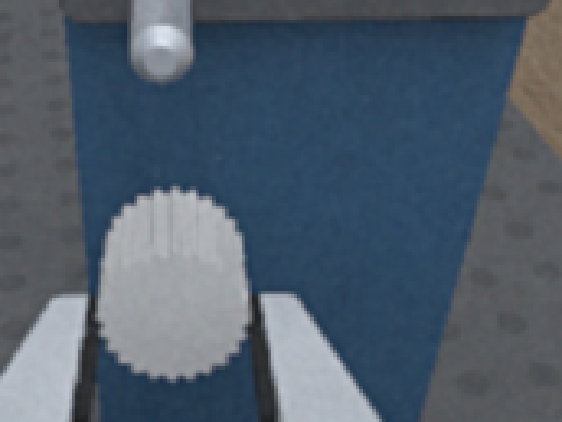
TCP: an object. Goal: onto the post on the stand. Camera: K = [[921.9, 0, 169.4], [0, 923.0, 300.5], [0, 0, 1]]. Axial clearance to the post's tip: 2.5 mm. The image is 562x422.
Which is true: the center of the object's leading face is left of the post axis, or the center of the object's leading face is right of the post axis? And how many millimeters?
right, 1.2 mm

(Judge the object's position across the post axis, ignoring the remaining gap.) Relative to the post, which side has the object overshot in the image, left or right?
Right

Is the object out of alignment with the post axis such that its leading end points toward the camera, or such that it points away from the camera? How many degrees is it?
away, 10°

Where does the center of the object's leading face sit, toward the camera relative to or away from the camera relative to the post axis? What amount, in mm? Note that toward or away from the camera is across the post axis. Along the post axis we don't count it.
away, 29.5 mm
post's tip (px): x=161, y=61
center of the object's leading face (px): x=173, y=250
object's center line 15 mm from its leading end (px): x=173, y=304
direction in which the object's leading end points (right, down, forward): [0.00, -0.53, 0.85]
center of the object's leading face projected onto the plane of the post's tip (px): x=172, y=239
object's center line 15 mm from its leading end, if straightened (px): x=174, y=320
